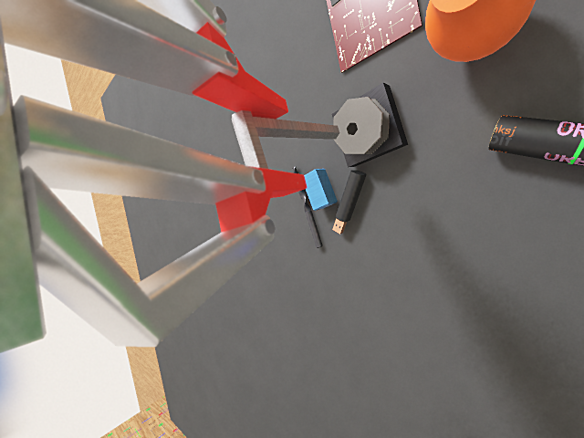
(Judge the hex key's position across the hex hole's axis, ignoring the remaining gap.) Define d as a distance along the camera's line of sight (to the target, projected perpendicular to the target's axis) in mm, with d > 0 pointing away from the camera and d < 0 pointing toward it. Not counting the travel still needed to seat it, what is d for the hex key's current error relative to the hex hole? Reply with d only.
-10
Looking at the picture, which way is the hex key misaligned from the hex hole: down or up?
Down
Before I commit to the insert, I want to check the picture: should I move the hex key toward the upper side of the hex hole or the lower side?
Move it toward the upper side in the picture.
